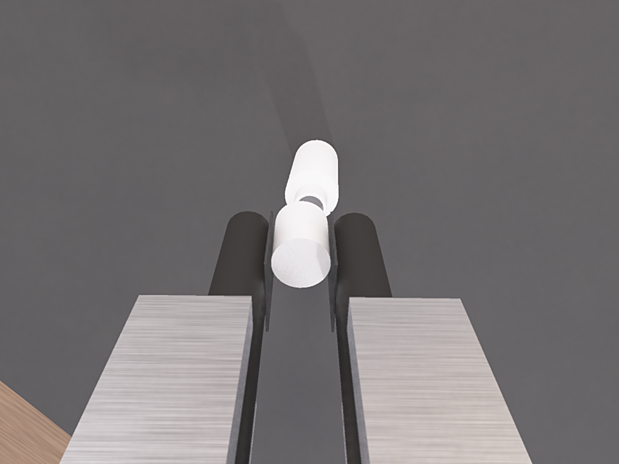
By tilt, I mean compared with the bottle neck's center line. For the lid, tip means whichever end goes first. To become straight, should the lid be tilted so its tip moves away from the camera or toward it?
It should be tilted so its tip moves away from the camera.

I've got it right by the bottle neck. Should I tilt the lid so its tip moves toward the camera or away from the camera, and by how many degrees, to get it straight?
Tip away from the camera, 6°

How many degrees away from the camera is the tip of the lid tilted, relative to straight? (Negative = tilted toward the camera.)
-6°

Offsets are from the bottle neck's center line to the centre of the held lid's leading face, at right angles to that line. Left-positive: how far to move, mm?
-2 mm

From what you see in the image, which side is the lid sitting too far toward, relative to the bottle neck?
The left

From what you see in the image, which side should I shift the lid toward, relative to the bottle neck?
The right

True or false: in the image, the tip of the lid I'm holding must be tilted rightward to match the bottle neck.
True

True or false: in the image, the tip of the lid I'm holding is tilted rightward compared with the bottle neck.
False
